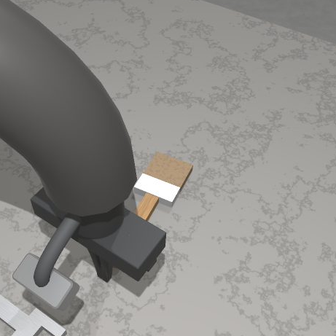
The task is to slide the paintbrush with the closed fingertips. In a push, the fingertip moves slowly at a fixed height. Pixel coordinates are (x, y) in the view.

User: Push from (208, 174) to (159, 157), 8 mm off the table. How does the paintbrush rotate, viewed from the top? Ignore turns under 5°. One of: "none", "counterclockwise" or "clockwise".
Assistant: counterclockwise
